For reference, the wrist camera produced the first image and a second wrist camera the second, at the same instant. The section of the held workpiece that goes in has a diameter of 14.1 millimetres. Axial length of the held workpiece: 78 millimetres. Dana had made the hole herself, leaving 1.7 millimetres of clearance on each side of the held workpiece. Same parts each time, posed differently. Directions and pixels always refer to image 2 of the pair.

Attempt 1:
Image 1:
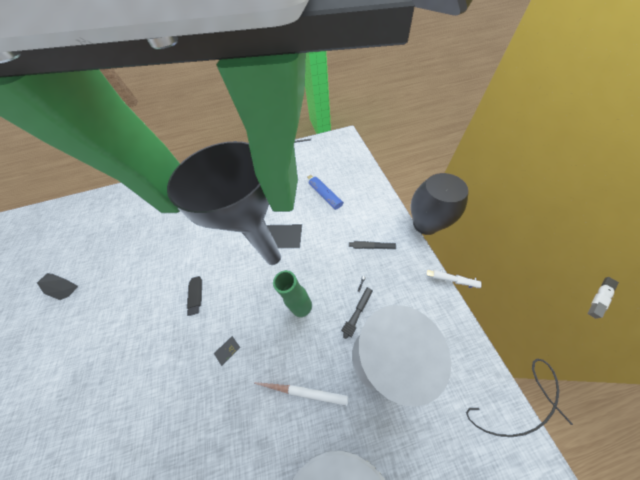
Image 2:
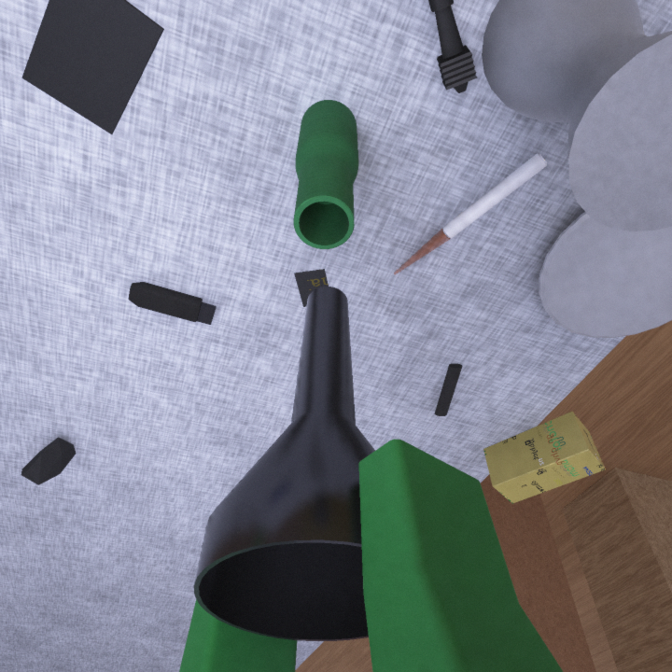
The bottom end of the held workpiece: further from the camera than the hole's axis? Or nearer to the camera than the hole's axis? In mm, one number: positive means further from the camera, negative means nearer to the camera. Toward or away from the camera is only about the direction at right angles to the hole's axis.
-3.1

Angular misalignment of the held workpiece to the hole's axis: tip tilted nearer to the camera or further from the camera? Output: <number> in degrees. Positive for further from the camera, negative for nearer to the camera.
0

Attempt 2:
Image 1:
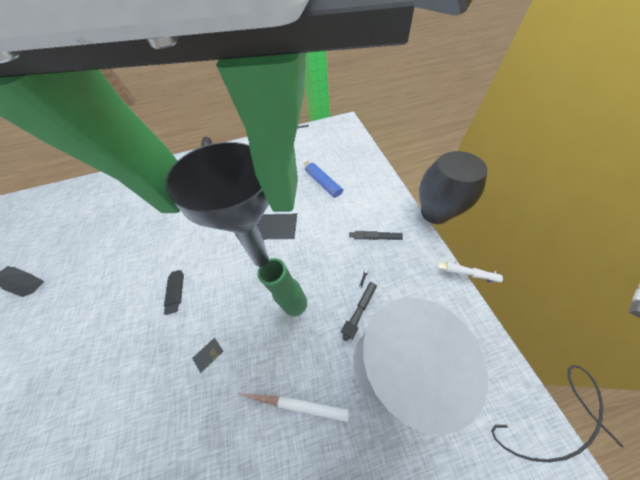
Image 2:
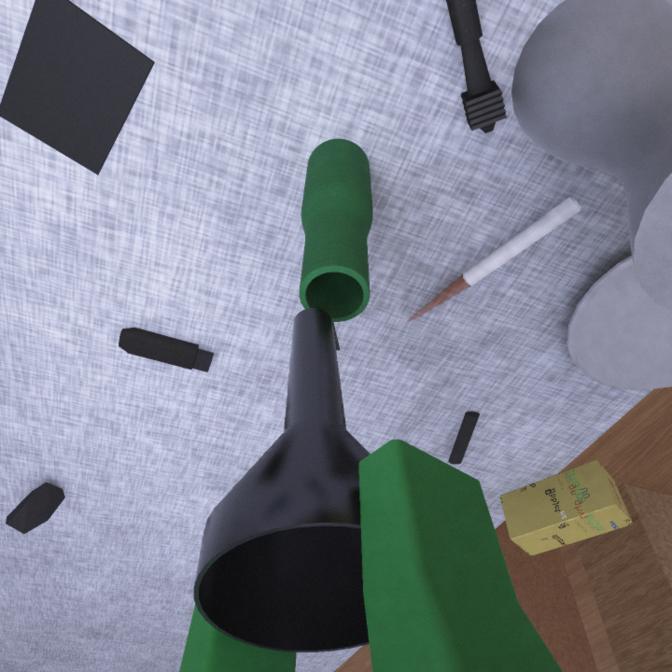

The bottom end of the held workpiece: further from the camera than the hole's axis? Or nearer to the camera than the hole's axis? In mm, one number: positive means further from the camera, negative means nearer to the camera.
2.0

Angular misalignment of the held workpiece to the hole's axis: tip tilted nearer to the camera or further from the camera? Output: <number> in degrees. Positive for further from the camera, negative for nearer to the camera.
6

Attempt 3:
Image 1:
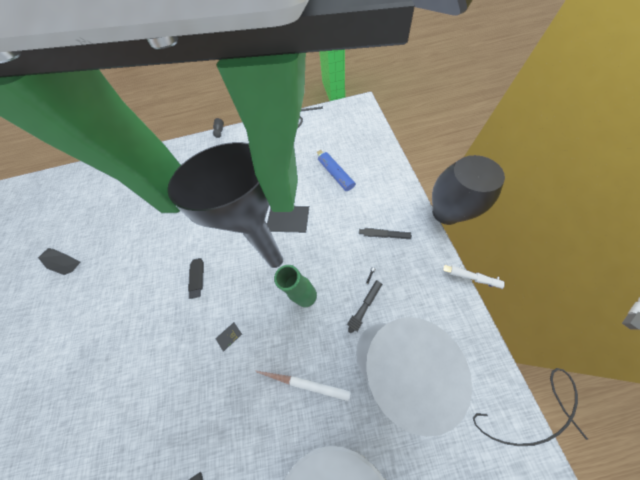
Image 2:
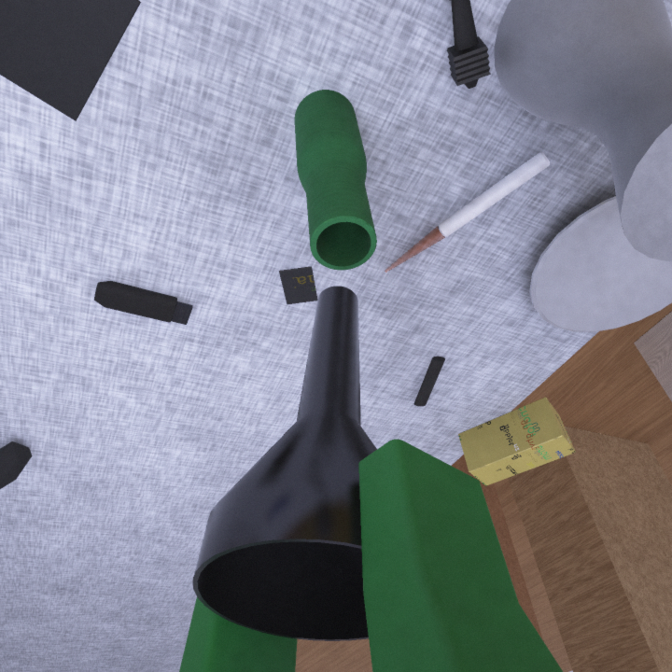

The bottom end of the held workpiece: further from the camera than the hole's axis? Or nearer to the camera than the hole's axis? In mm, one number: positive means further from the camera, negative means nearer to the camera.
-2.4

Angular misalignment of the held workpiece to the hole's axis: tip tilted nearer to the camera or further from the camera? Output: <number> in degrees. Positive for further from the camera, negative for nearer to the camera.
5

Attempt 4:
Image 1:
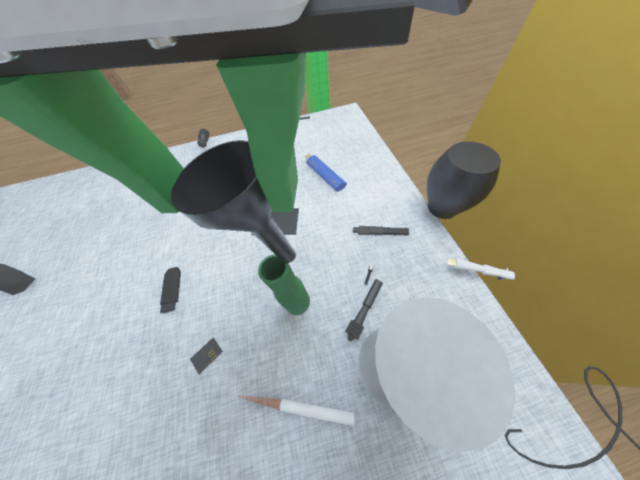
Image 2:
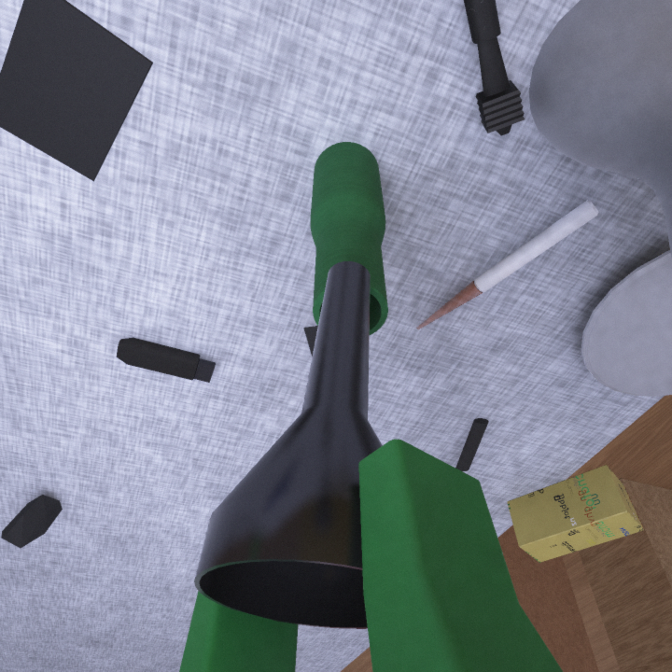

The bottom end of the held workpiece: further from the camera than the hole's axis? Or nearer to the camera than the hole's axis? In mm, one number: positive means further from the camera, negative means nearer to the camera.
-13.3

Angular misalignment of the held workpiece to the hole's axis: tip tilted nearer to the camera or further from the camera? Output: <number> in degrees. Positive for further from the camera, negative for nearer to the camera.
-7

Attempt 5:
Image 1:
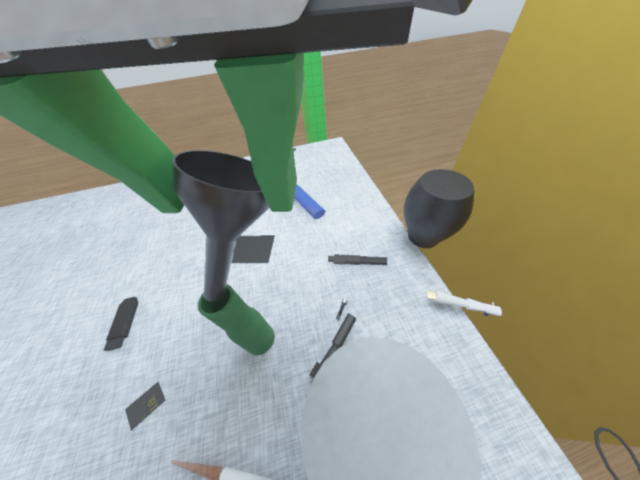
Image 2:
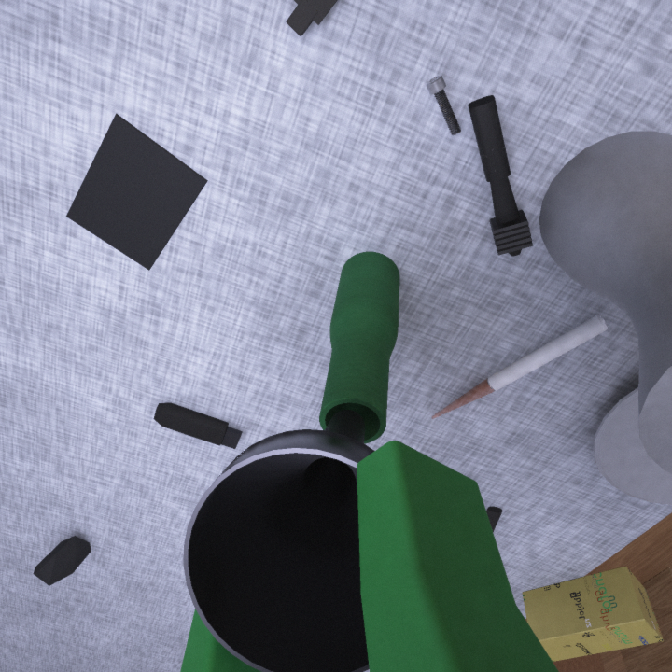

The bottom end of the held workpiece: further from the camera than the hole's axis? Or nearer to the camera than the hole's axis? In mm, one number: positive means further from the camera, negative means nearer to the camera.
-0.9

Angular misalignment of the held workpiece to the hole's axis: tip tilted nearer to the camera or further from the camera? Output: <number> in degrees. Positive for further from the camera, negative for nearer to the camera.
30

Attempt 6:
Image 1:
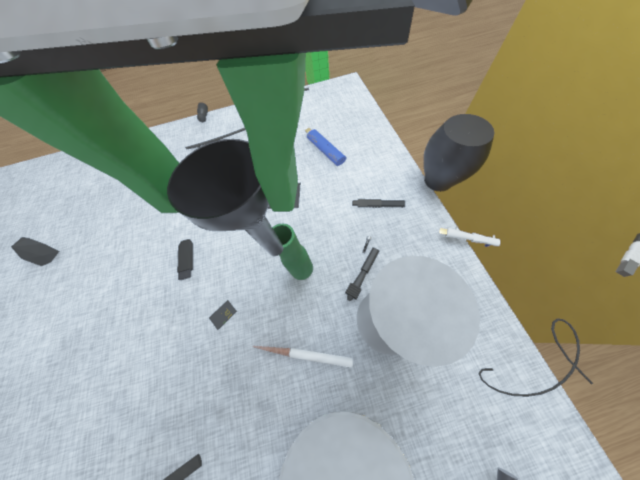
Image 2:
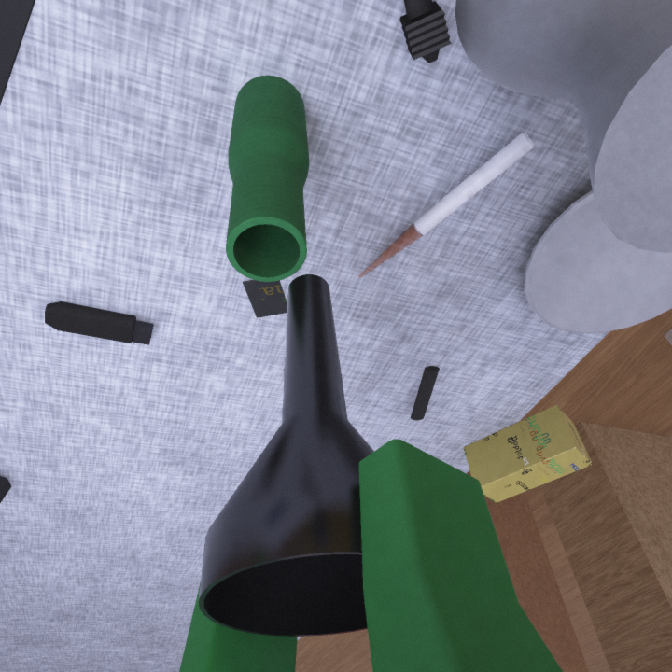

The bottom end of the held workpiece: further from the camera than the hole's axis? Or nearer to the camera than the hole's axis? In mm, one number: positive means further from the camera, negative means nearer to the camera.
8.4

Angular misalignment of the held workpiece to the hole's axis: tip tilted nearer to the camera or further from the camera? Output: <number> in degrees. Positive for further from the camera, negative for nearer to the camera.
0
